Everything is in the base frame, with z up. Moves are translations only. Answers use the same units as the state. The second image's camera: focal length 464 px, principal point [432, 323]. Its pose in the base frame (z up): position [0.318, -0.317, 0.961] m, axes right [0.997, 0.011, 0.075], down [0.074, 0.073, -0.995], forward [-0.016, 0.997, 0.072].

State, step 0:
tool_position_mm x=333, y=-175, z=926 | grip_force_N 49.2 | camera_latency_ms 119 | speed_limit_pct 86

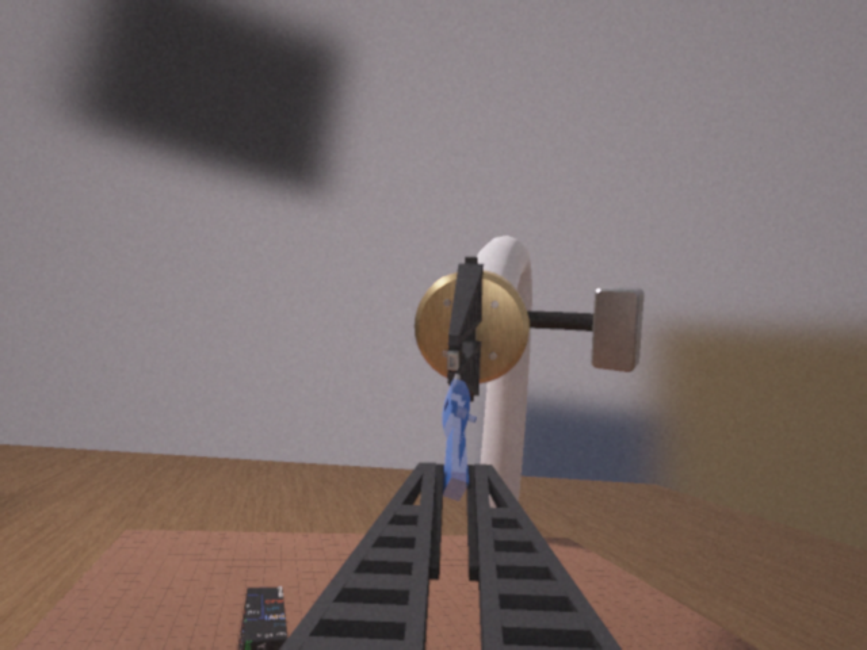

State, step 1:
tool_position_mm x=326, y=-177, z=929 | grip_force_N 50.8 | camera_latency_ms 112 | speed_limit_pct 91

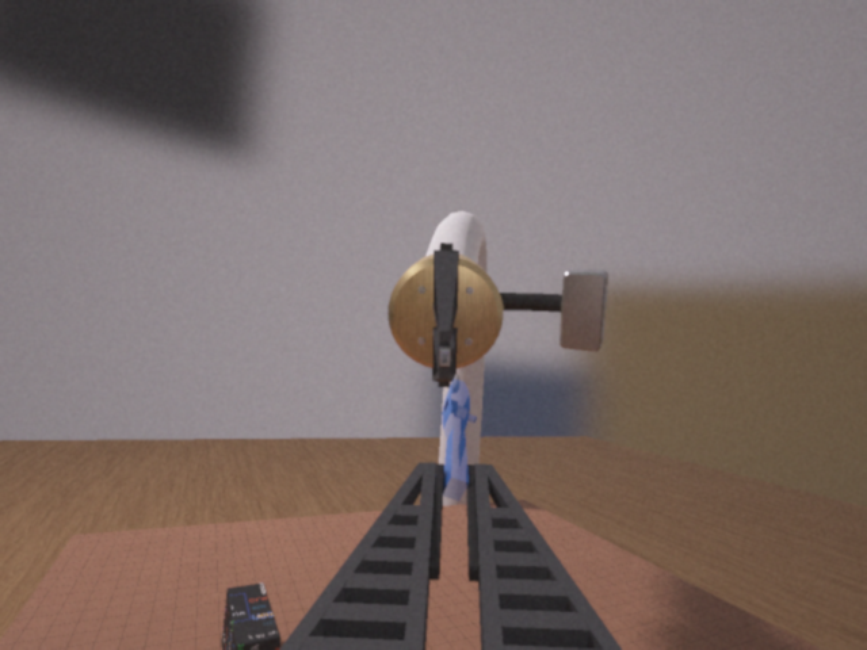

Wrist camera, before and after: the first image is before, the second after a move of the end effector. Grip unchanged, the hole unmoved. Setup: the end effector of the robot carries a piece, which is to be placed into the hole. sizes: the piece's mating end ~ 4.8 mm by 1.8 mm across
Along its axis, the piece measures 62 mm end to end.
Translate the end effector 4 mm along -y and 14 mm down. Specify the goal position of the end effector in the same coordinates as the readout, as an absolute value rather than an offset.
x=326, y=-181, z=915

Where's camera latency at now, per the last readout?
112 ms
